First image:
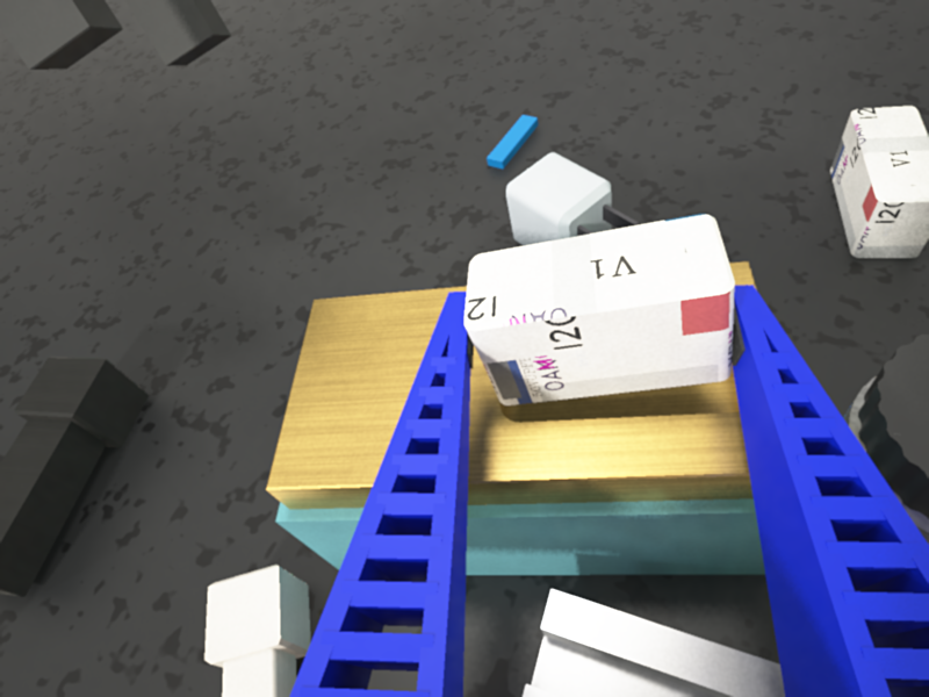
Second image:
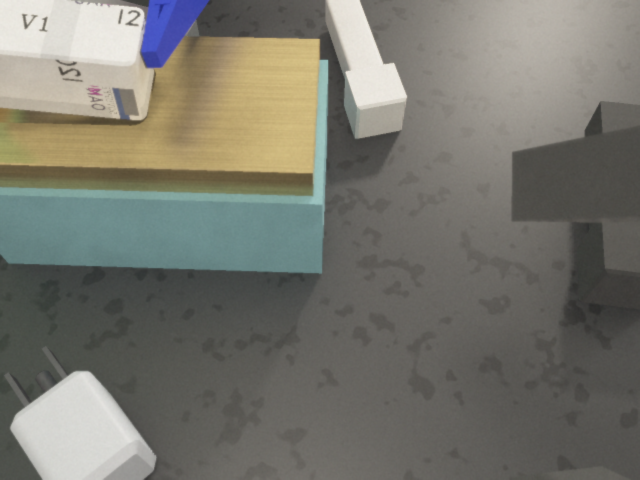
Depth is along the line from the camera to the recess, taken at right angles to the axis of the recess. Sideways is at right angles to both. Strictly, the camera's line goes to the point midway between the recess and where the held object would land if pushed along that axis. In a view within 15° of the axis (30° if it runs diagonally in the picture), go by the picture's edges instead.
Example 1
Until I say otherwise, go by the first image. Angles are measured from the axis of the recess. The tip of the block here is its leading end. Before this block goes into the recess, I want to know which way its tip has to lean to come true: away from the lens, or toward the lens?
Away from the lens
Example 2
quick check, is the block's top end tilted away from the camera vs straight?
yes
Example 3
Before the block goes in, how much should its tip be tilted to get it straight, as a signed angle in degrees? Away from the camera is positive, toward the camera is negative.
+3.9°
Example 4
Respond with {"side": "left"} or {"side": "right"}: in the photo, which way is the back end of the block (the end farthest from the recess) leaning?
{"side": "left"}
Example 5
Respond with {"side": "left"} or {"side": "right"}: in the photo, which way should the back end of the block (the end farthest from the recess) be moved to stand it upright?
{"side": "right"}
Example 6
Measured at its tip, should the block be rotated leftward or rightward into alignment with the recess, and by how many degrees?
Leftward, 6.8°
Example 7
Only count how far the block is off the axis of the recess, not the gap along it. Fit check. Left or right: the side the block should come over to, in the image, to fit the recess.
Right
